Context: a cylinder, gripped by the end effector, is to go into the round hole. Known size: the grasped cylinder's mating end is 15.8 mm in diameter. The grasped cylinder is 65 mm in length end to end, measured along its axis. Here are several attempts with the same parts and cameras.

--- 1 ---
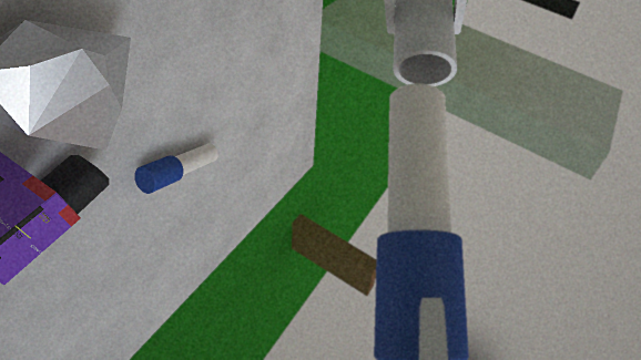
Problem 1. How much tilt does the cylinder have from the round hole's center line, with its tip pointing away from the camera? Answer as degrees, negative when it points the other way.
-5.6
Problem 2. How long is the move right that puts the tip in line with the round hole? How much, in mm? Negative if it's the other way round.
2.4
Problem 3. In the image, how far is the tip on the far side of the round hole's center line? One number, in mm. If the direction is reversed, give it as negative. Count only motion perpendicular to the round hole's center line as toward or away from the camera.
-3.7
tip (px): [417, 94]
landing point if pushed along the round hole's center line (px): [417, 63]

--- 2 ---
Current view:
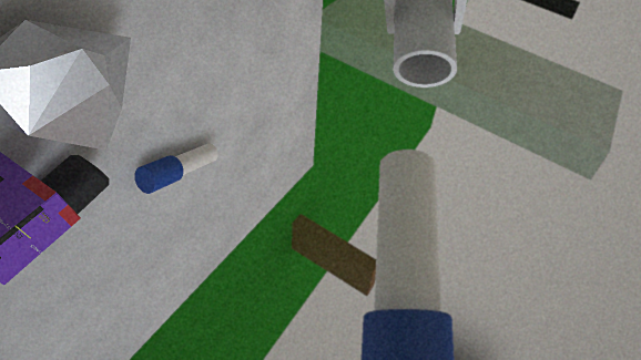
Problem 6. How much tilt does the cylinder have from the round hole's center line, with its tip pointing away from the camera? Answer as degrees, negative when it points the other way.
0.0
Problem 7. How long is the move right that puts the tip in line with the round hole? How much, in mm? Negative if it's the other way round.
5.2
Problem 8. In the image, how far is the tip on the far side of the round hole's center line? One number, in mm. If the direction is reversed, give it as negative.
5.0
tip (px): [408, 159]
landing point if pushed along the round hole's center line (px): [408, 79]

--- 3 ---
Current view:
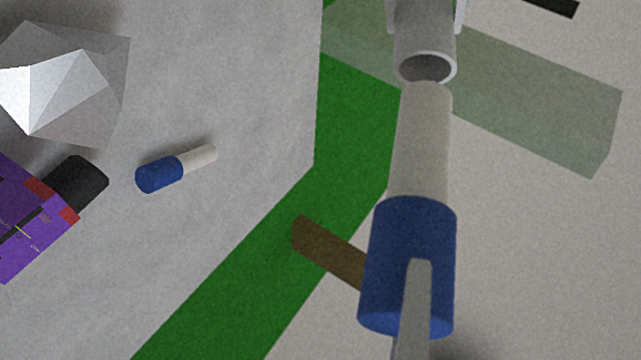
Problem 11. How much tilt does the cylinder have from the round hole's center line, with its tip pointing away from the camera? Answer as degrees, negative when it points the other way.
8.2
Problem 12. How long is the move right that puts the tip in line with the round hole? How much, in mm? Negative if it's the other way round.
-0.5
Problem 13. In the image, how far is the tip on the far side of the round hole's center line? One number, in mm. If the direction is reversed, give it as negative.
4.3
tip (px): [427, 94]
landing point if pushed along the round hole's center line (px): [426, 77]

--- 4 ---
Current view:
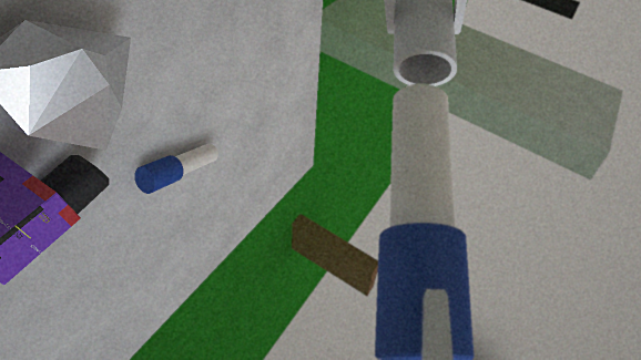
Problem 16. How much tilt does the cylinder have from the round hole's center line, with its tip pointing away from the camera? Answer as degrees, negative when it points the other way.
0.0
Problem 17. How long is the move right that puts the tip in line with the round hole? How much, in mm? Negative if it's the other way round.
1.5
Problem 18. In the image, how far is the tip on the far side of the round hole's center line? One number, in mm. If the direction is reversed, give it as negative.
-2.6
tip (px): [420, 96]
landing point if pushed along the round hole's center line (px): [420, 65]

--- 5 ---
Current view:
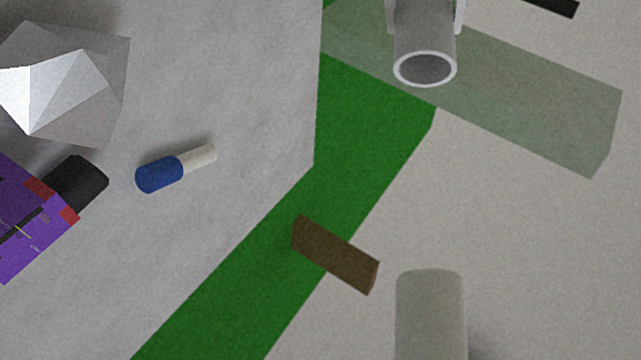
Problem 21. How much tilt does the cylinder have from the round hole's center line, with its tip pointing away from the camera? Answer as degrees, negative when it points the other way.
0.0
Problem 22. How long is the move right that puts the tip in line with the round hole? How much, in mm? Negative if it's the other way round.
0.0
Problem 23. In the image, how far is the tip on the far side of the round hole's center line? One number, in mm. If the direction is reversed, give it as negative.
0.0
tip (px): [429, 274]
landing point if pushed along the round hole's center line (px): [425, 70]

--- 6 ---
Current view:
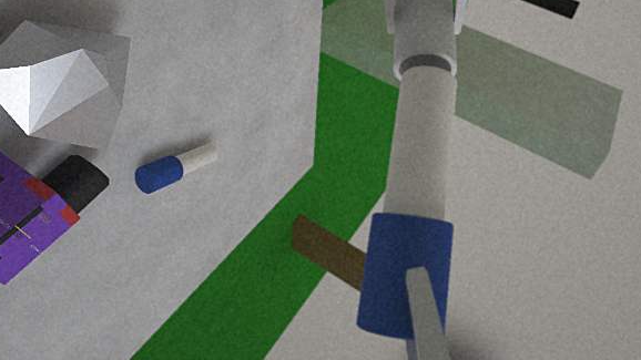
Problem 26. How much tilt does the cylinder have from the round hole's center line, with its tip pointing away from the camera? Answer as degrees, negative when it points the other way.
-12.7
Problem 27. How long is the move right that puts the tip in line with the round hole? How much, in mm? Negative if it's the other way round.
-1.3
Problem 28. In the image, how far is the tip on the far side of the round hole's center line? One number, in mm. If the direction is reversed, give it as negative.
-7.6
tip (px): [429, 75]
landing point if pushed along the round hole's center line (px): [429, 54]

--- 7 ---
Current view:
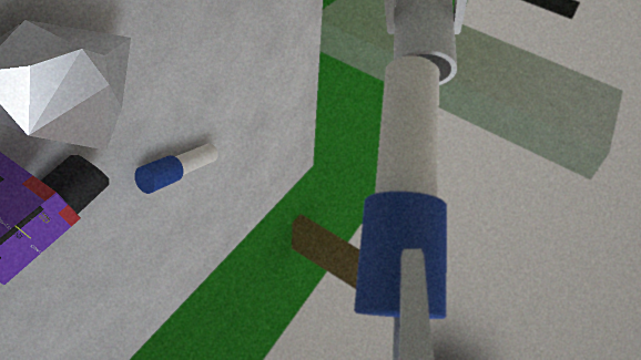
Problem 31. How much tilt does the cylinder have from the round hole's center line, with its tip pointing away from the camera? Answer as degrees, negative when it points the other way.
-4.8
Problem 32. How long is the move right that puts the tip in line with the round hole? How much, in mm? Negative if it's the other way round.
3.7
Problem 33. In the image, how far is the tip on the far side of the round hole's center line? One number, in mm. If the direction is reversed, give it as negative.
-5.4
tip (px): [412, 67]
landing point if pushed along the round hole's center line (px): [412, 59]

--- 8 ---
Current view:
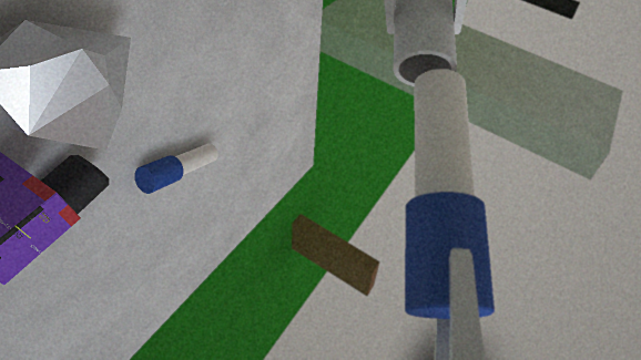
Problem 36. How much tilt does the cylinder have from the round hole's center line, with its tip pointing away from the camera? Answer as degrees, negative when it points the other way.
0.0
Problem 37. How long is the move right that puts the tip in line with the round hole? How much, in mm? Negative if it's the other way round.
-4.4
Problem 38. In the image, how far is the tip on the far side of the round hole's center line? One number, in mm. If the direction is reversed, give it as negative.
3.8
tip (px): [439, 80]
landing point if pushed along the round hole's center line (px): [439, 76]
